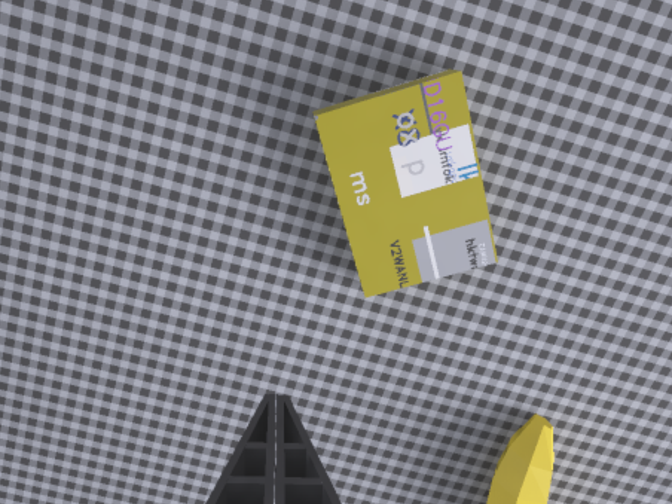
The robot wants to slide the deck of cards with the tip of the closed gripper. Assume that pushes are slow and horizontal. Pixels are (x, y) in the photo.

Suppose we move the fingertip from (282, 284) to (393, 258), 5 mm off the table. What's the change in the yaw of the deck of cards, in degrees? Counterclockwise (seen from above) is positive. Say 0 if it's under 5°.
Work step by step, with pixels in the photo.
In the photo, it goes mostly right.
The center of mass is at (405, 187).
The push's line passes below the center of mass.
Pushing right, below the center of mass, turns it counterclockwise.
Answer: 22
